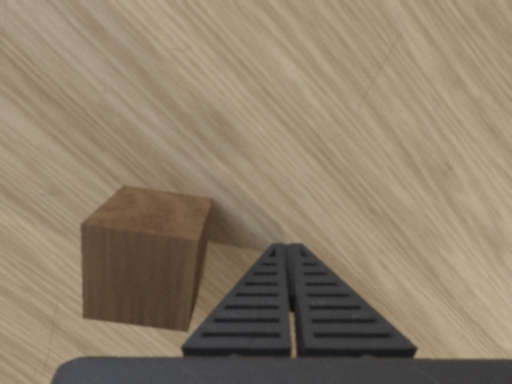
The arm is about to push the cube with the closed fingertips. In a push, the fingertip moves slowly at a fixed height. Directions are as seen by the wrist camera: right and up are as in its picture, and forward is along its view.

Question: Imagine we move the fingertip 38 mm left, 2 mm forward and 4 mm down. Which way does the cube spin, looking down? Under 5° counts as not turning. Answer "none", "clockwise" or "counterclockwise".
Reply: clockwise

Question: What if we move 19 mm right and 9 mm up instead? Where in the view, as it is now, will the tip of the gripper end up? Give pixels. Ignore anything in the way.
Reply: [333, 230]
